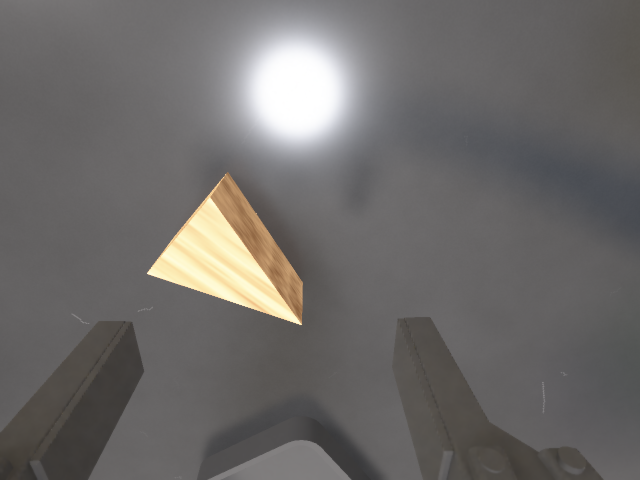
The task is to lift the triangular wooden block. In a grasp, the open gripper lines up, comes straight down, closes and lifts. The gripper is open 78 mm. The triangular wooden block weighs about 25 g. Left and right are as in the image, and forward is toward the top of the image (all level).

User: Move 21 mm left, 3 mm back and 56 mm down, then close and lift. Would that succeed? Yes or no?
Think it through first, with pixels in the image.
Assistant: Open fingertips: (142, 266) and (321, 264)
Their height above the table: 14 mm
Way in: clear.
The fingers overlap it by 20 mm from their tips.
Width at the pads: 53 mm
Once gripped, the pads press on it head-on.
Weight: about 25 g
Center of mass: (230, 249), 9 mm horizontally from the middle of where it's gripped
The pads can hold that.
Answer: Yes
